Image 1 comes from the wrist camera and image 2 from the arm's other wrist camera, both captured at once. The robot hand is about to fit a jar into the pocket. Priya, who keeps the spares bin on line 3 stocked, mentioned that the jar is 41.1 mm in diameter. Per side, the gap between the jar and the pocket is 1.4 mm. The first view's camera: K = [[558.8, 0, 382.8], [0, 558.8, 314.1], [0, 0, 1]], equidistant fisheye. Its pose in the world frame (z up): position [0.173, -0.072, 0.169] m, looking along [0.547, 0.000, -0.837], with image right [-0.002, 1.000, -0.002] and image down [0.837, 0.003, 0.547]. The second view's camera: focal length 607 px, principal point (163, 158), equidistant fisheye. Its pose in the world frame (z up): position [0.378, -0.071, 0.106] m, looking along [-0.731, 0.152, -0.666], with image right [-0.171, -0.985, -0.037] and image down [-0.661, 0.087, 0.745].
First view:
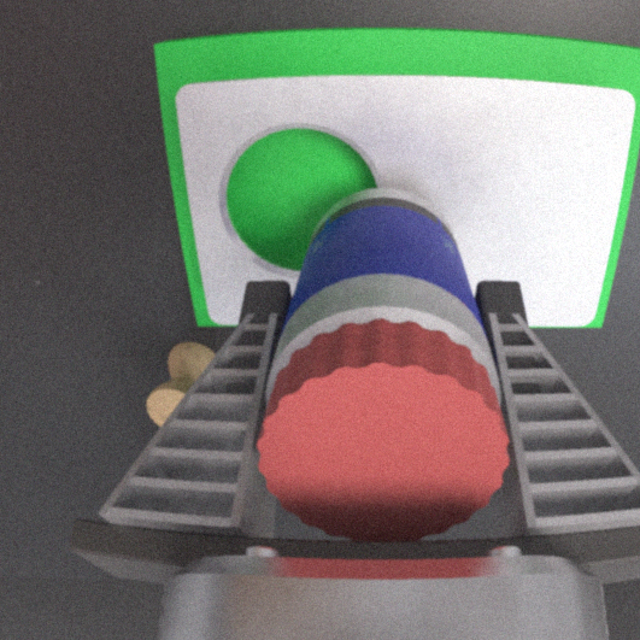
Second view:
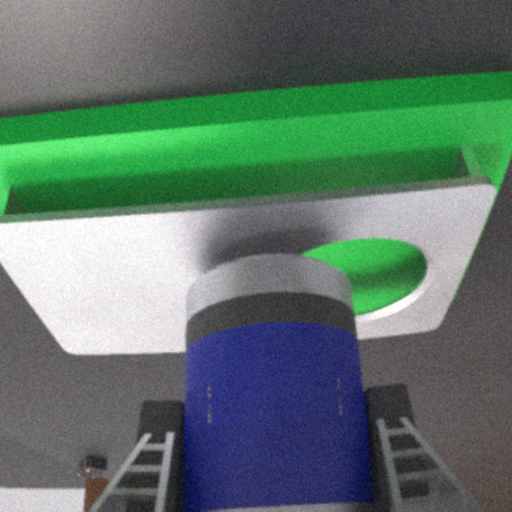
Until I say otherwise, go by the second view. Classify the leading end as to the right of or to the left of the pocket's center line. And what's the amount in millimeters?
left, 22 mm

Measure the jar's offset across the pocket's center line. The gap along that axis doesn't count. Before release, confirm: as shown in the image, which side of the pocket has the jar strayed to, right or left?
Left

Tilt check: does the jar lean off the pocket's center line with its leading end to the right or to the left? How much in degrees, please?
right, 0.5°

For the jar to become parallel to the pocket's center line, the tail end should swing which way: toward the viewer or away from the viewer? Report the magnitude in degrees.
toward, 4.1°

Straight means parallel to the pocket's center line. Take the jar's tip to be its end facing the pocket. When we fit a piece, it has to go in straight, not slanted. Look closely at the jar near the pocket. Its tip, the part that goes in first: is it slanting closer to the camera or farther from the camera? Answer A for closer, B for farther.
A

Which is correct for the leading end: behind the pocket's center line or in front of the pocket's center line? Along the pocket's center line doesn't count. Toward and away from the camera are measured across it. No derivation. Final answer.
in front

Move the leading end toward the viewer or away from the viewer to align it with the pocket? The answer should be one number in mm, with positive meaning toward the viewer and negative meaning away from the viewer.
-15

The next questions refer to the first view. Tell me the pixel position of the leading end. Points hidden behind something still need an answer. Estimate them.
(383, 256)

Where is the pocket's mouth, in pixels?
(300, 205)

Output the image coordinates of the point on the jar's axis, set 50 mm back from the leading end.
(383, 356)

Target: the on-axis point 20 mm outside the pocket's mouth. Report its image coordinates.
(290, 235)

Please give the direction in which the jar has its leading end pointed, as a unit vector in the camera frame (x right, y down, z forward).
[0.00, -0.49, 0.87]

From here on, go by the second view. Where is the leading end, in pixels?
(268, 289)

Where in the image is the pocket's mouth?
(351, 286)

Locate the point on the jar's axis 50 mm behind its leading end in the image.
(277, 489)

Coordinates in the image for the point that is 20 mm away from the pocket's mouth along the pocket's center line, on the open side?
(360, 353)

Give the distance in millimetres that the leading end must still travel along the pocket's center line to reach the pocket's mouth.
6 mm

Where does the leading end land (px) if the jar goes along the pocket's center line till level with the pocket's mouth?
(266, 269)

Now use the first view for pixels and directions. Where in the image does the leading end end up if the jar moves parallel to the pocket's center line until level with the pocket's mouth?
(383, 247)

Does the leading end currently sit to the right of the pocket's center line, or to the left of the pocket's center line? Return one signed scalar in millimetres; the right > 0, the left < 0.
25

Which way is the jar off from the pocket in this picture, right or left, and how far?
Right, 25 mm
